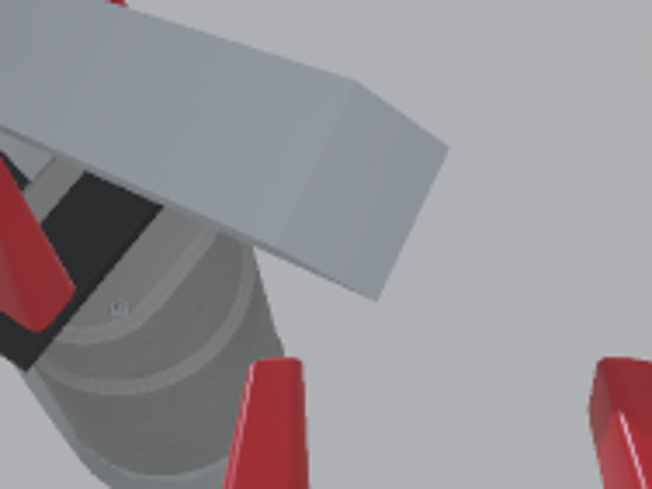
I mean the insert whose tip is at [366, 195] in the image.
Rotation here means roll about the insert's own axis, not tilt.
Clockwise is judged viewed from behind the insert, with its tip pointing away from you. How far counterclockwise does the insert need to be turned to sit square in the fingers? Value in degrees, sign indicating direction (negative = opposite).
+20
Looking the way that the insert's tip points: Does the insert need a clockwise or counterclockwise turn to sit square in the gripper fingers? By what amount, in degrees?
20° counterclockwise
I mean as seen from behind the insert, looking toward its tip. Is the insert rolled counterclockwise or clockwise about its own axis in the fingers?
Clockwise
